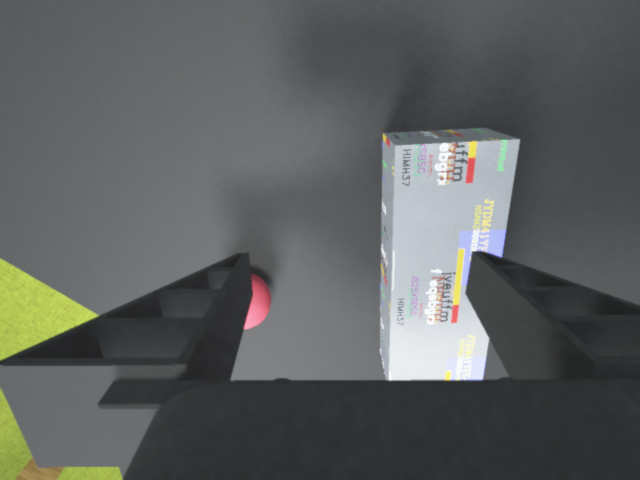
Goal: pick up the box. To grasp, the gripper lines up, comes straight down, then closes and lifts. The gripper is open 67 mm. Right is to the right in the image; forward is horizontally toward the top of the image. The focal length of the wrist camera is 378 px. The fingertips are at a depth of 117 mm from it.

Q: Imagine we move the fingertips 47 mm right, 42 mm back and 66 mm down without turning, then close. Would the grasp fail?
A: No.

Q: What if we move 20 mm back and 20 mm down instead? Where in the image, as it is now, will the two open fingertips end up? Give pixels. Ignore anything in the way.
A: [264, 295] and [442, 293]

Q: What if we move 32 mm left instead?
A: [149, 273] and [365, 272]

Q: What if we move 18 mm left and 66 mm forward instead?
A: [155, 31] and [434, 25]

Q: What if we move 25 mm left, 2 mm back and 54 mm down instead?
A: [217, 218] and [369, 217]

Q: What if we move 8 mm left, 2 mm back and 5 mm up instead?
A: [222, 288] and [445, 287]

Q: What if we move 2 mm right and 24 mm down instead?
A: [266, 243] and [450, 241]

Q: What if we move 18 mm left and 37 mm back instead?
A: [207, 368] and [399, 367]
